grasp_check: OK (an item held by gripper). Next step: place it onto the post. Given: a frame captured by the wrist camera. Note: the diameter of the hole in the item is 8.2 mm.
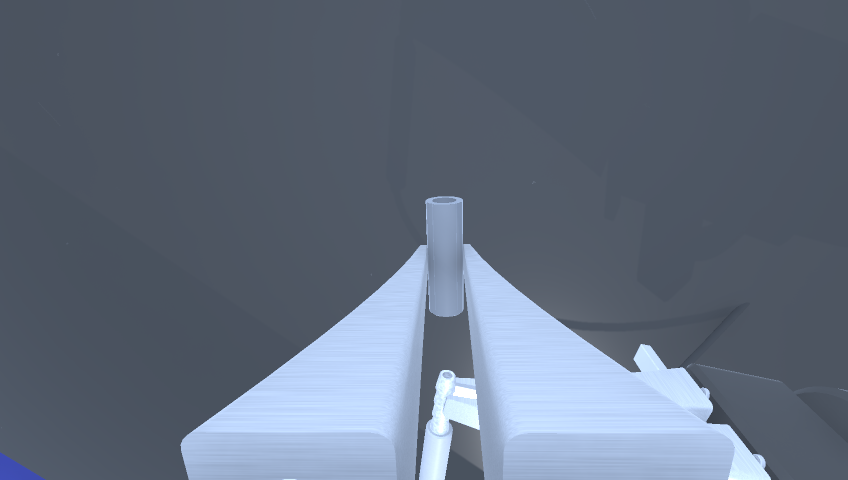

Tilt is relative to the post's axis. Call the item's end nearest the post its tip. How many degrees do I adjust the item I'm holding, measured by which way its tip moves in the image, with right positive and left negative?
-8.2°
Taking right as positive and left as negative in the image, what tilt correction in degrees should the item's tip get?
-8.2°
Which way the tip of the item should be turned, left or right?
It should be turned to the left.
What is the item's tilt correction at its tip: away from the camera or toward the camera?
The tip needs 3.4° away from the camera.
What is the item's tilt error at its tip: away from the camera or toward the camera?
The tip is off by 3.4° toward the camera.
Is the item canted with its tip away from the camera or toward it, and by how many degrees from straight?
Tip toward the camera, 3.4°
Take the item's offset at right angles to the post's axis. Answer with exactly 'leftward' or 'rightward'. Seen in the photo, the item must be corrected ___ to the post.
rightward
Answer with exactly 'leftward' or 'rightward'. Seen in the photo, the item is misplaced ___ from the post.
leftward
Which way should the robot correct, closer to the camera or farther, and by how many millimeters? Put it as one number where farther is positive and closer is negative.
-3.4 mm
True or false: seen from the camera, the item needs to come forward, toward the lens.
True
